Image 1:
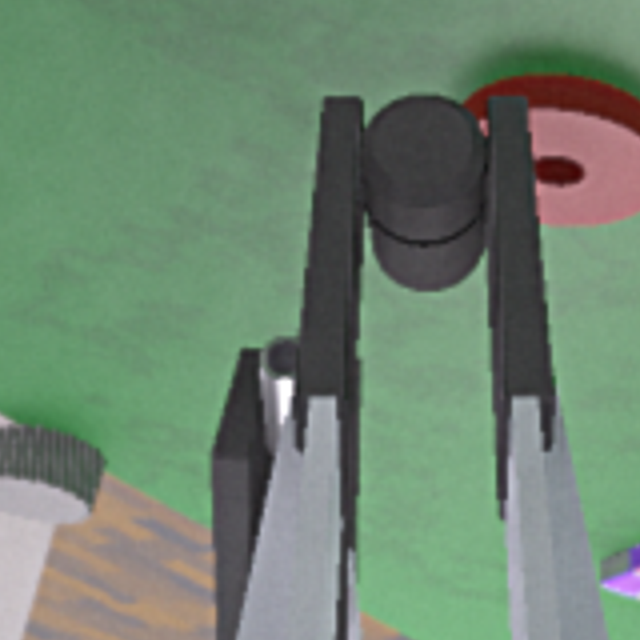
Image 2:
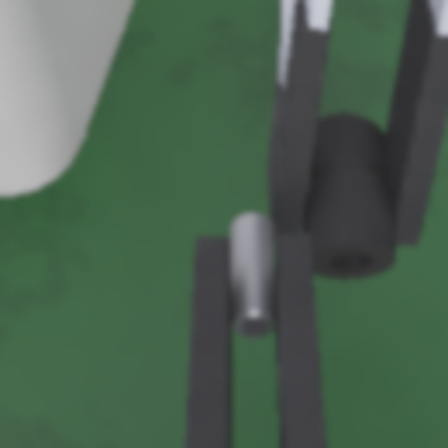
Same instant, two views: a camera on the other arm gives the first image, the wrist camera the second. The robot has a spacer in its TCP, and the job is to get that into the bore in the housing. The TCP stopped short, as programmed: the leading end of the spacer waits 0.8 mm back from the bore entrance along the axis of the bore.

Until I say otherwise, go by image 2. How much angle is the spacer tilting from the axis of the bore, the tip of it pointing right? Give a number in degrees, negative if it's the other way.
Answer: 1
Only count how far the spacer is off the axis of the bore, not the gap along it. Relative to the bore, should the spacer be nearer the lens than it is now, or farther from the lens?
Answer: Farther
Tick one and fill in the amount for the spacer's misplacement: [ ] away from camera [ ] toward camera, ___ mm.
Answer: Toward camera, 17 mm
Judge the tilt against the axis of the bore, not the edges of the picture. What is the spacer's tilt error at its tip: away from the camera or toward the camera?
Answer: The tip is off by 14° away from the camera.
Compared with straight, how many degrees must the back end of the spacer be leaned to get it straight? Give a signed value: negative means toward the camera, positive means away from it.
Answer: +14°
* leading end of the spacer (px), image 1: (285, 357)
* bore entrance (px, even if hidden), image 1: (428, 236)
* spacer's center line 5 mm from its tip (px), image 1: (287, 382)
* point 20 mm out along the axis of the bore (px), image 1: (433, 301)
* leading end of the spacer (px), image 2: (252, 227)
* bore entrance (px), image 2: (351, 262)
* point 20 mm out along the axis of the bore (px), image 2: (362, 387)
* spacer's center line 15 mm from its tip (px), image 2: (253, 313)
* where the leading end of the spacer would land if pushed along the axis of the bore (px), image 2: (252, 222)
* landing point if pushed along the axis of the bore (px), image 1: (284, 354)
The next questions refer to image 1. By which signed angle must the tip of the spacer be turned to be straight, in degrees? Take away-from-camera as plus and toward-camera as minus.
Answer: -13°
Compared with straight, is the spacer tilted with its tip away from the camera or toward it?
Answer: It's tilted with its tip away from the camera.
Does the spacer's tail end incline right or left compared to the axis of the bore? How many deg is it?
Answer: left, 5°
